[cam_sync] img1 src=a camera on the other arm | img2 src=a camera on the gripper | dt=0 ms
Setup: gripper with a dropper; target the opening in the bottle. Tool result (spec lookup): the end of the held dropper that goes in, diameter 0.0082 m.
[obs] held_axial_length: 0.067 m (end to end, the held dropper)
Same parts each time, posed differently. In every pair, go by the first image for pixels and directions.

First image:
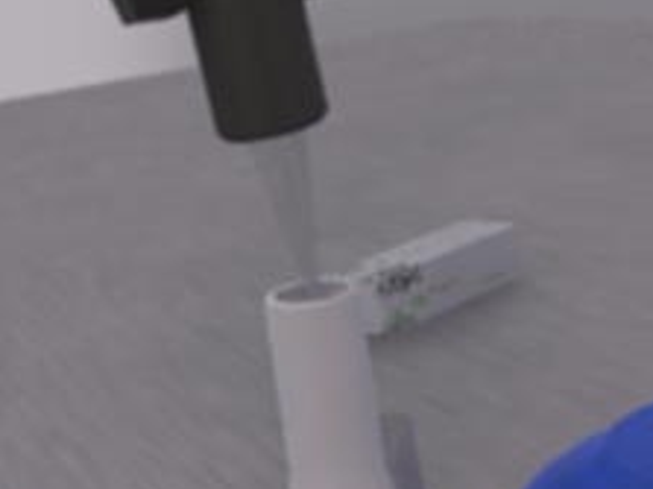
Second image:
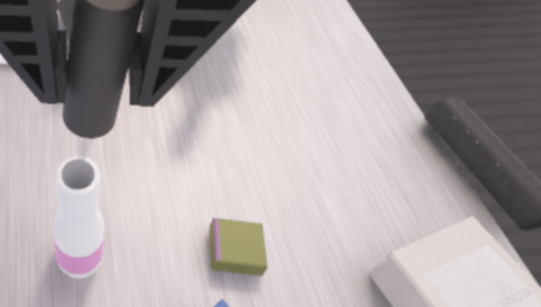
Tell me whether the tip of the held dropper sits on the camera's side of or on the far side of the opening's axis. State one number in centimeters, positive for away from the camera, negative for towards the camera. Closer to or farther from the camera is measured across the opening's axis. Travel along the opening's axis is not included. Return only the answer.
-0.42
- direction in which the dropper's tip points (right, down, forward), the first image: [0.22, 0.95, 0.21]

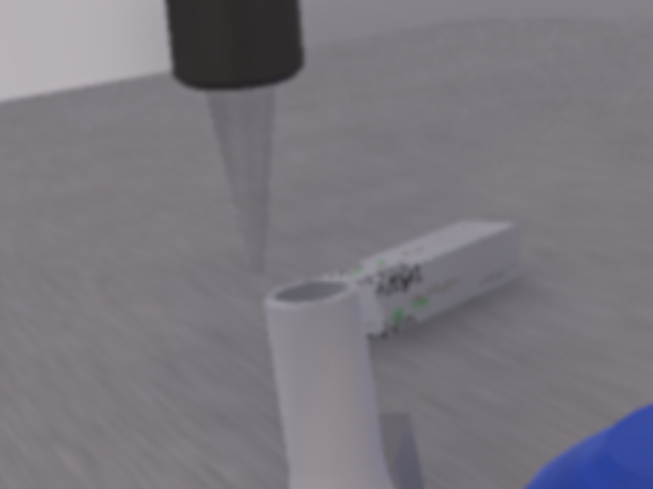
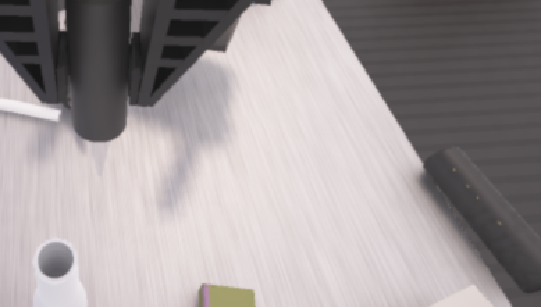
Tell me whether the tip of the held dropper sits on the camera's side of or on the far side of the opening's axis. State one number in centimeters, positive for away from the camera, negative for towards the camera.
-2.38
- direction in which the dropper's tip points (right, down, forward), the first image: [0.07, 0.96, 0.28]

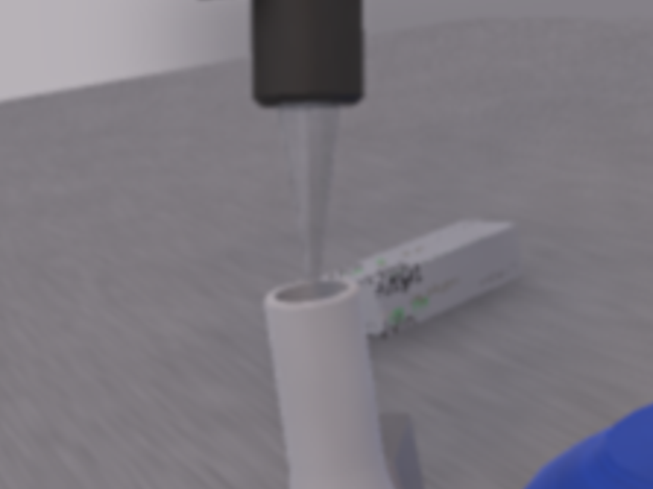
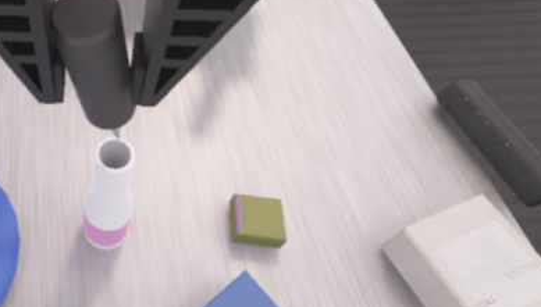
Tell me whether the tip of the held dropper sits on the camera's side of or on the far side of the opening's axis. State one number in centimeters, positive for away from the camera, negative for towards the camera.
-0.47
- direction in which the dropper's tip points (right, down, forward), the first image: [0.02, 1.00, -0.02]

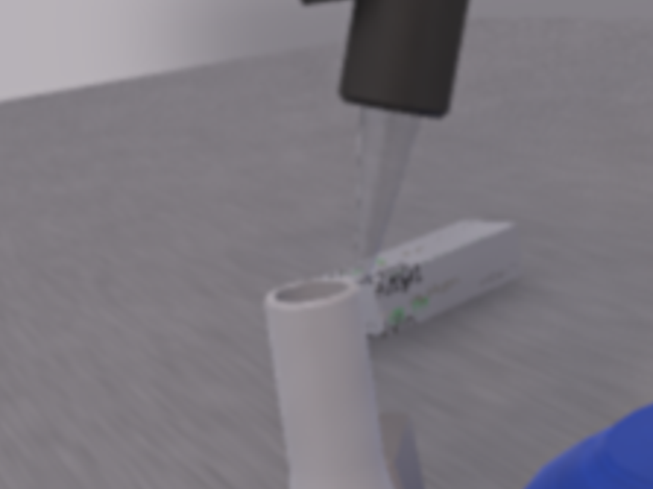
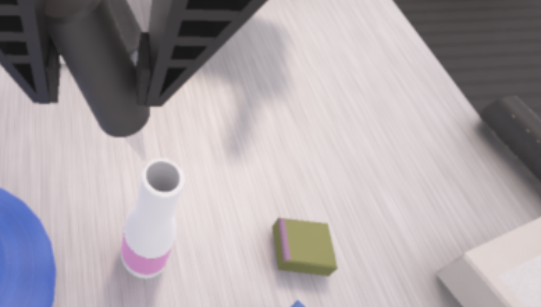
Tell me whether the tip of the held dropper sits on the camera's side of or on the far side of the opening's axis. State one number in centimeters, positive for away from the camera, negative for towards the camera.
-0.35
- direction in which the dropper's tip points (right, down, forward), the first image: [-0.17, 0.98, 0.08]
